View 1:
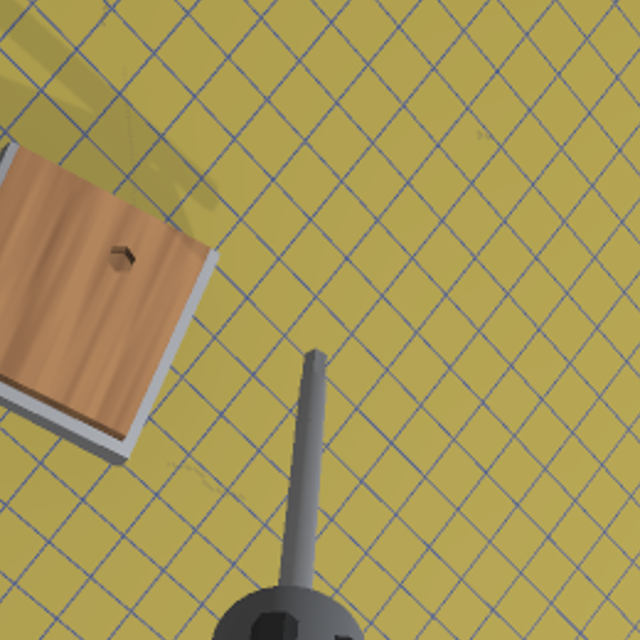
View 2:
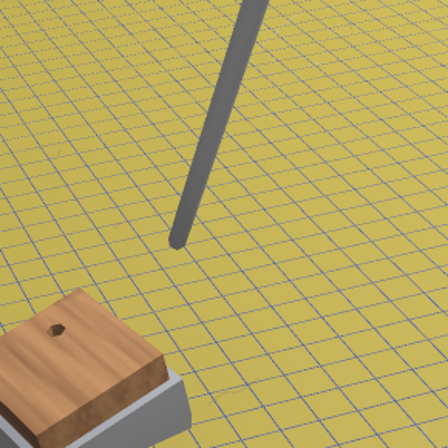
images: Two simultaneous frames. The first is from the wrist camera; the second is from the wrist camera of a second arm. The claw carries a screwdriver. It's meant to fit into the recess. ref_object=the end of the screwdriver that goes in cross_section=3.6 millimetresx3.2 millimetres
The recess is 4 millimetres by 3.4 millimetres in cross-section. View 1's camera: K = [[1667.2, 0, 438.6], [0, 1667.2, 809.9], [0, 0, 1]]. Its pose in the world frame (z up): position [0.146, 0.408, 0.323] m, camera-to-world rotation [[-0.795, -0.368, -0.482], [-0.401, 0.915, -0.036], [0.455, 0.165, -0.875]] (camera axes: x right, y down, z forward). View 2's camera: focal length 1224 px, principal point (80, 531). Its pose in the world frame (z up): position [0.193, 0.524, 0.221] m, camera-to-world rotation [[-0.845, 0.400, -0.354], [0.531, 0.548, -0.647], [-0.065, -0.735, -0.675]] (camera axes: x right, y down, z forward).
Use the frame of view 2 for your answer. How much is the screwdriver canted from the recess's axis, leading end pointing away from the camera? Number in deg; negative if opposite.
29.3
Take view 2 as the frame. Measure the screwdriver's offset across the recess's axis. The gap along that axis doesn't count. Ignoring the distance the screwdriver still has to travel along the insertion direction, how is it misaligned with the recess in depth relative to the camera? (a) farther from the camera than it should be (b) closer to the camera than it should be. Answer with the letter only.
a
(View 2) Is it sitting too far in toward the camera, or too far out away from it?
Too far out away from it
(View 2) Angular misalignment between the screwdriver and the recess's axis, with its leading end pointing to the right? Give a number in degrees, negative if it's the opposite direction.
-13.1
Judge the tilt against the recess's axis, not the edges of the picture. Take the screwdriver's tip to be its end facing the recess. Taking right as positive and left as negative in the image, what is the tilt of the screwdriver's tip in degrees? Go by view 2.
-13.1°
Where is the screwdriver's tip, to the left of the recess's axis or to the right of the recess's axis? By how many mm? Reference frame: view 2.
27.1 mm right
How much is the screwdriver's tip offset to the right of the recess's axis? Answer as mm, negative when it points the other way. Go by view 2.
27.1
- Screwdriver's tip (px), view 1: (315, 360)
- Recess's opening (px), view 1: (121, 259)
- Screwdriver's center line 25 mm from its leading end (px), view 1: (309, 425)
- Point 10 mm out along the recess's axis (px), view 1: (128, 241)
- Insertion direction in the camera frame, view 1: [-0.28, -0.08, 0.96]
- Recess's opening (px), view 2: (55, 330)
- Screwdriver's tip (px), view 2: (176, 242)
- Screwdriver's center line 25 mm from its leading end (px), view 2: (199, 173)
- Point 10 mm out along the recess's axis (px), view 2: (42, 289)
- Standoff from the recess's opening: 3.1 mm
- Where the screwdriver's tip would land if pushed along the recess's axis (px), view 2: (179, 255)
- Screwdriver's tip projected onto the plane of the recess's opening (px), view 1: (311, 364)
